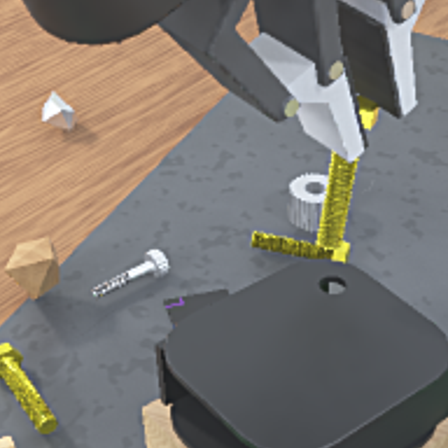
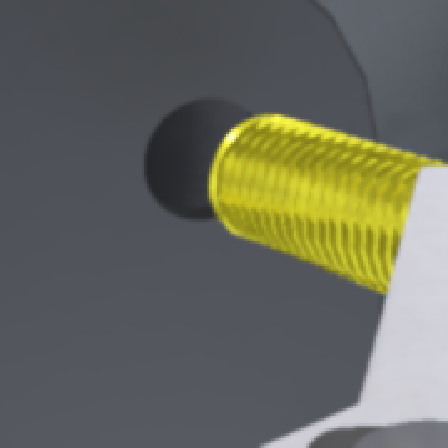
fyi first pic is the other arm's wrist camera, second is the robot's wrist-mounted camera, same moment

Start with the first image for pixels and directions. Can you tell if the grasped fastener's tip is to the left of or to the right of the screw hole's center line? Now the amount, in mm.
left, 2 mm
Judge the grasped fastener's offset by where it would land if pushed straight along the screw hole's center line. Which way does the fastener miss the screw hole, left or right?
left
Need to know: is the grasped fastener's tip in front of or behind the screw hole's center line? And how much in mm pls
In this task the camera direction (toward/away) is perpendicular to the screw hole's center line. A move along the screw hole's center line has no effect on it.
behind, 2 mm
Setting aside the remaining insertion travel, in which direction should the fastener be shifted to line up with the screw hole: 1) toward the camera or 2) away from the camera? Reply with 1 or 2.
1
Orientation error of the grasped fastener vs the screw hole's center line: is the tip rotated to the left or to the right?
left
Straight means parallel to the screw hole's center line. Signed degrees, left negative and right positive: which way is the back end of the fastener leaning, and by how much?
+6°
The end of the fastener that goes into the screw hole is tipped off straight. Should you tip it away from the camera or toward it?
away
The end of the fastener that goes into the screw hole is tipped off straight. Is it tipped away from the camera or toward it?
toward
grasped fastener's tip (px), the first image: [328, 244]
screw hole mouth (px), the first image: [332, 284]
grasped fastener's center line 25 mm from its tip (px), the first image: [343, 166]
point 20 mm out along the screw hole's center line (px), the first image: [336, 233]
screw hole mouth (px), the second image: [205, 159]
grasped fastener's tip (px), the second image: [261, 175]
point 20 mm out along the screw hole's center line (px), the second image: [289, 255]
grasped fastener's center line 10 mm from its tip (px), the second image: [345, 204]
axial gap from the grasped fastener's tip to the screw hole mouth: 14 mm
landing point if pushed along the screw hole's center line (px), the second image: [205, 115]
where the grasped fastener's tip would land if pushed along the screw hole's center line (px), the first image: [326, 279]
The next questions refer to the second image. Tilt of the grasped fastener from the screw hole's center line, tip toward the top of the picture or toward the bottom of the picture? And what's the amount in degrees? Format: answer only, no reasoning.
down, 5 degrees
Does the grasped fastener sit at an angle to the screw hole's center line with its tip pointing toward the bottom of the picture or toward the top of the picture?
down
